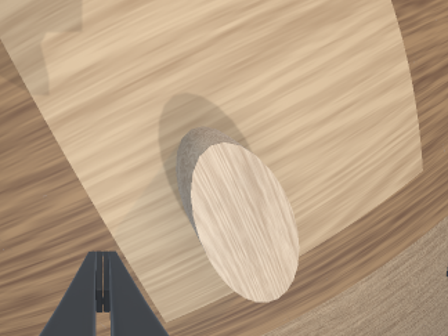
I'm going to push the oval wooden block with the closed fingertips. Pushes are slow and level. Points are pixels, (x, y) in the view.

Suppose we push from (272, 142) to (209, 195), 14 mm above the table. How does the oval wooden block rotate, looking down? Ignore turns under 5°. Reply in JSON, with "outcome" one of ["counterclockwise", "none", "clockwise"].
{"outcome": "counterclockwise"}
